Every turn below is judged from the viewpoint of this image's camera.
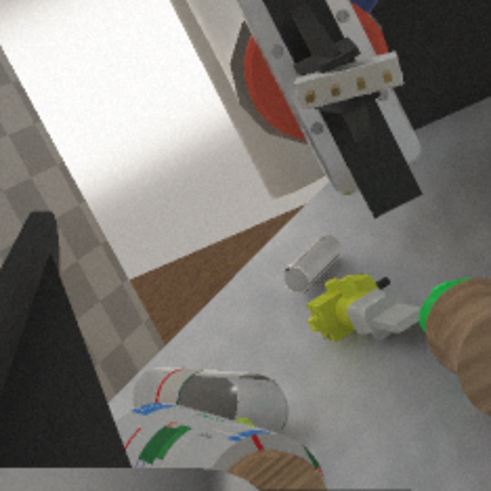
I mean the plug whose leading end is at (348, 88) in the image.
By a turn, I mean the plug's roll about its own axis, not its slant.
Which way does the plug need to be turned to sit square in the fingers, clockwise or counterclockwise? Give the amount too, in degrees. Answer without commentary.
Counterclockwise, 12°
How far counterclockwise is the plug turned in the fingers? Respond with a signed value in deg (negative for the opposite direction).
-12
